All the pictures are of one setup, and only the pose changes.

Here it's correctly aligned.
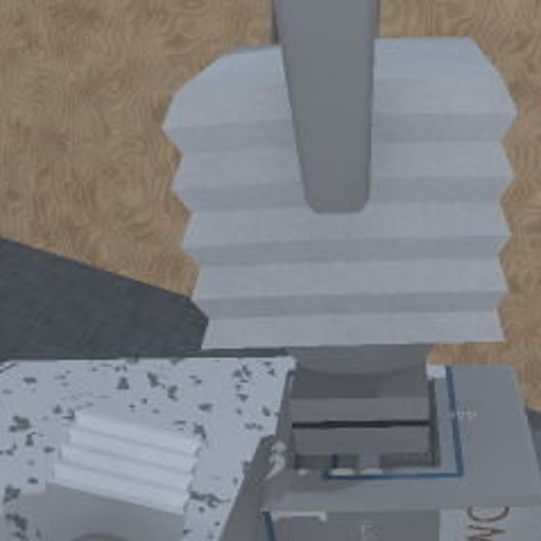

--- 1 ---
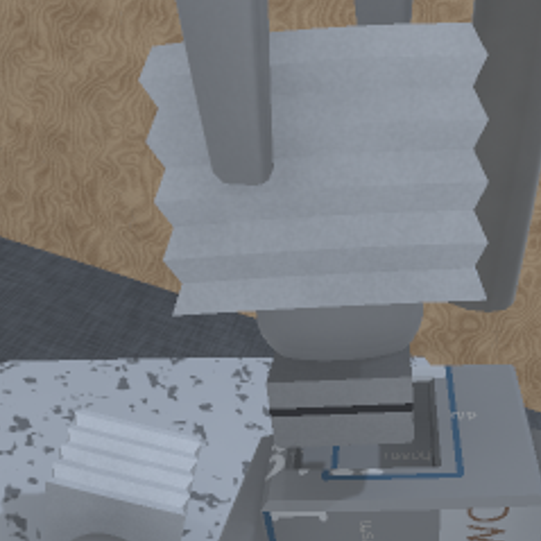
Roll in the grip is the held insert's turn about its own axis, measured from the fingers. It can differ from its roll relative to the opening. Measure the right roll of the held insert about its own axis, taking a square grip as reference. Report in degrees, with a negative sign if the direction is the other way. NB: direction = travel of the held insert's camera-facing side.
22
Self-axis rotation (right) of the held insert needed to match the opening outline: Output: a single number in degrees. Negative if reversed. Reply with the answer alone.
-1

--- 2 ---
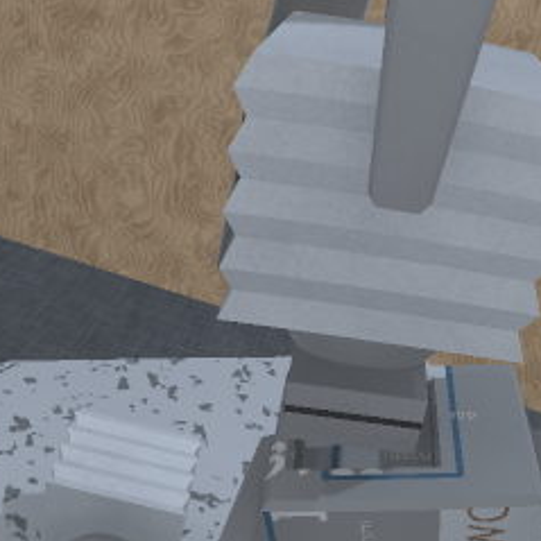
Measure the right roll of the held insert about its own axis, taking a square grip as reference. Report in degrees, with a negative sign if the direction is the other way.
0
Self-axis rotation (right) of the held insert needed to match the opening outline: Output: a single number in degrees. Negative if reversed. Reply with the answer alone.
0

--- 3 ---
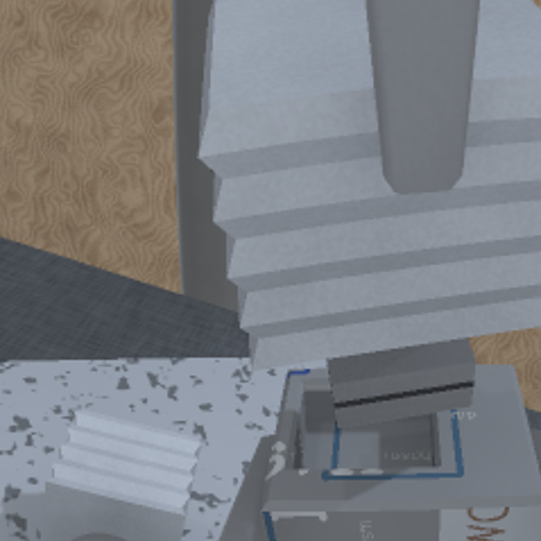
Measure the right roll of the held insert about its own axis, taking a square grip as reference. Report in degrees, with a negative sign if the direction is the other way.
0
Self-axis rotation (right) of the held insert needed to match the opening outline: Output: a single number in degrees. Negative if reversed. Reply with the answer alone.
-10

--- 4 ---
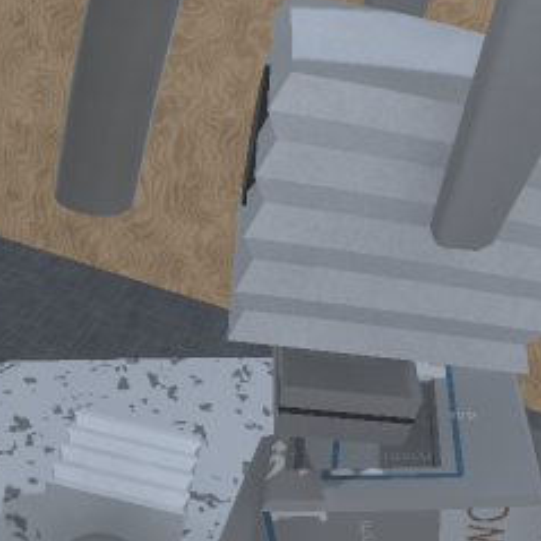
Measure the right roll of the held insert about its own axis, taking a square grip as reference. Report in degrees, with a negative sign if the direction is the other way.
-8
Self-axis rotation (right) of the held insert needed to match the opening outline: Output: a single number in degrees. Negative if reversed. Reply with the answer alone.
-8

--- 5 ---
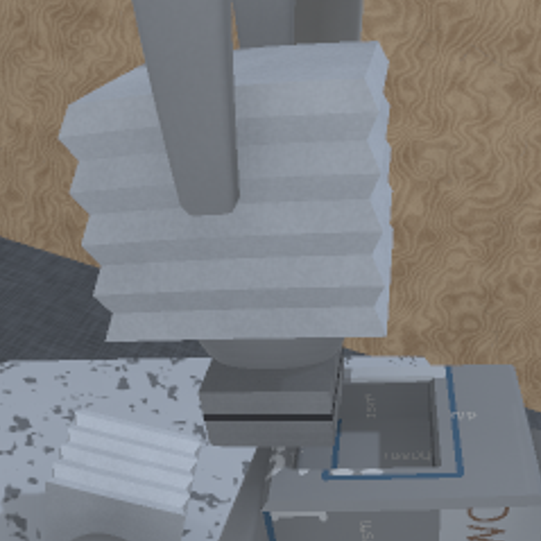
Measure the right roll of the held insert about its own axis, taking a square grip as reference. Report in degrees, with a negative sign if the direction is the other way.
1
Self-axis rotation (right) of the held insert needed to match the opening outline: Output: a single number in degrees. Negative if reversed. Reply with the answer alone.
2

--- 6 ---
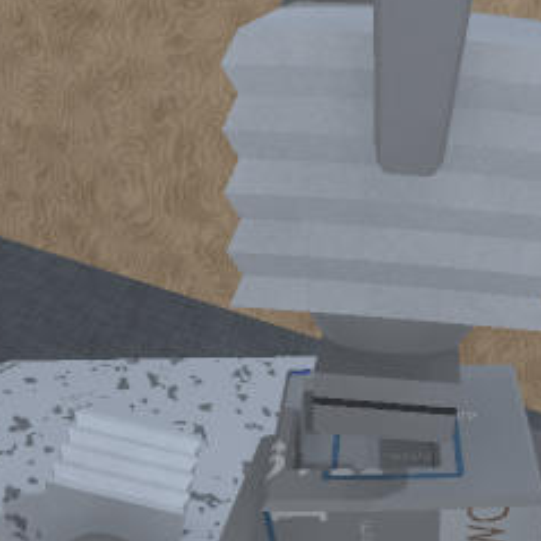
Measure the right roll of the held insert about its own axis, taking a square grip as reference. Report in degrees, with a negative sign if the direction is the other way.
-3
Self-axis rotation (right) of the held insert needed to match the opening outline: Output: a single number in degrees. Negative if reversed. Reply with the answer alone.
3

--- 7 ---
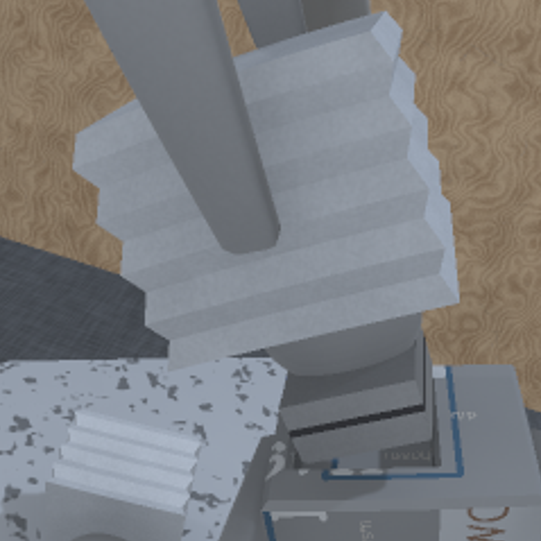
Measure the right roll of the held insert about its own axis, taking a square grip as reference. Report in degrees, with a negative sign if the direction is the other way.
2
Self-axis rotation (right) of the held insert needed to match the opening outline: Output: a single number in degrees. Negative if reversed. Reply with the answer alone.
2
